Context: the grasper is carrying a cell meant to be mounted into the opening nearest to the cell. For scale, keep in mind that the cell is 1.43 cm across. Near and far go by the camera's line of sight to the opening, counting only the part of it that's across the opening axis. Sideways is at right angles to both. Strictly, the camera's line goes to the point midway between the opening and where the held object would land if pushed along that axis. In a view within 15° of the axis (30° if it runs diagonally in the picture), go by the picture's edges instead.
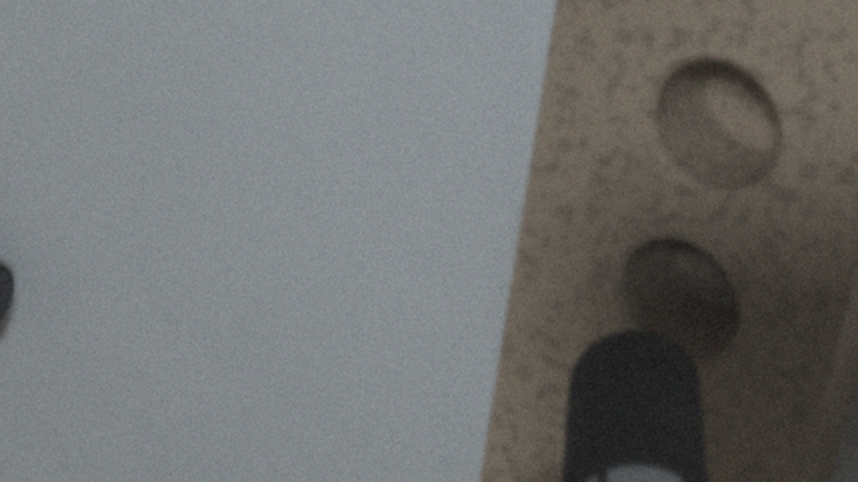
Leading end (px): [634, 386]
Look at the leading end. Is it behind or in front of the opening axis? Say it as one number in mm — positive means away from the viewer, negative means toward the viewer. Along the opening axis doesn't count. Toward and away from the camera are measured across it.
+4.0
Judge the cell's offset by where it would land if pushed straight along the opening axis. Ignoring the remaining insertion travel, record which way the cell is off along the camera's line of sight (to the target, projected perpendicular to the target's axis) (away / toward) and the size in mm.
Away, 4.0 mm
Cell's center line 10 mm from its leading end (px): [634, 443]
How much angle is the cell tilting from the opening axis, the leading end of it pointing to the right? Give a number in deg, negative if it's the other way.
-22.7
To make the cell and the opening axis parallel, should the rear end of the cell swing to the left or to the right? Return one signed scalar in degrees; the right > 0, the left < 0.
-22.7
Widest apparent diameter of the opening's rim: 134 px
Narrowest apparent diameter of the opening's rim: 102 px
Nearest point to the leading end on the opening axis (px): [634, 344]
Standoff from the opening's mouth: 10.0 mm
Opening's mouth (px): [676, 302]
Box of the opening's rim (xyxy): [619, 241, 736, 363]
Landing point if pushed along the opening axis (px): [676, 342]
